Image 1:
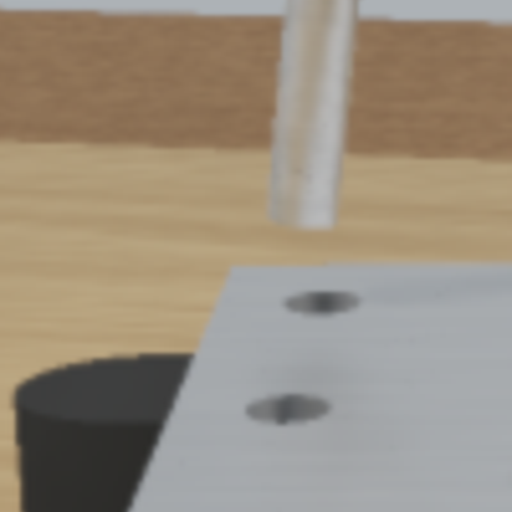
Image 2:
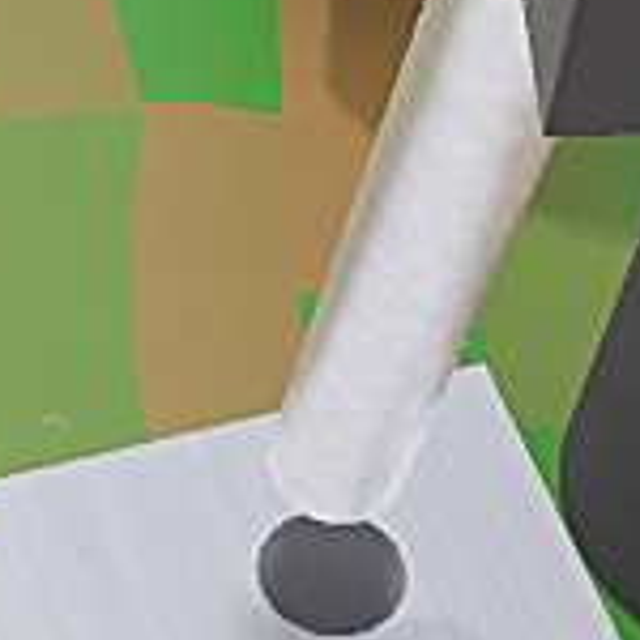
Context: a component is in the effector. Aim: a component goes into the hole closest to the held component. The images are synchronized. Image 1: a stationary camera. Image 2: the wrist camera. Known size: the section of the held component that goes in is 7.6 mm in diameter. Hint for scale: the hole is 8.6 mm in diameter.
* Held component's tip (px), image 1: [302, 218]
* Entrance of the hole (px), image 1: [322, 302]
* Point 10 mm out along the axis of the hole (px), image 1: [318, 212]
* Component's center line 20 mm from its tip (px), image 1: [319, 32]
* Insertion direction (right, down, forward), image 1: [0.03, 0.92, 0.40]
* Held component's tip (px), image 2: [335, 462]
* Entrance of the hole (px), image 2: [331, 572]
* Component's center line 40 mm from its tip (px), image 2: [488, 80]
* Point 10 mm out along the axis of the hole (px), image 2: [348, 480]
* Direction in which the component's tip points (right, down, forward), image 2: [0.05, 0.49, 0.87]
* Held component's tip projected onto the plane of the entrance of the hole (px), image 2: [320, 548]
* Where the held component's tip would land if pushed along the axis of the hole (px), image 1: [306, 302]
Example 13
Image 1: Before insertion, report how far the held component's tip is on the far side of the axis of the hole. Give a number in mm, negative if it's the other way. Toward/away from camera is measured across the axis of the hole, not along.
0
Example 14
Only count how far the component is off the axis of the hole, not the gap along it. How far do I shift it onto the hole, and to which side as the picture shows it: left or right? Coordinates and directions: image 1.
2 mm to the right
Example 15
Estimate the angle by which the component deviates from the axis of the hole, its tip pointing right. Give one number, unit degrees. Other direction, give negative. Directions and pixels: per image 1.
-8
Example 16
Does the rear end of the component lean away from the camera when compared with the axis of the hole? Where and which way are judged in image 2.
No
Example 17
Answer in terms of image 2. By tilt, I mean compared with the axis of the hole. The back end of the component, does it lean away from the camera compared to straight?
No
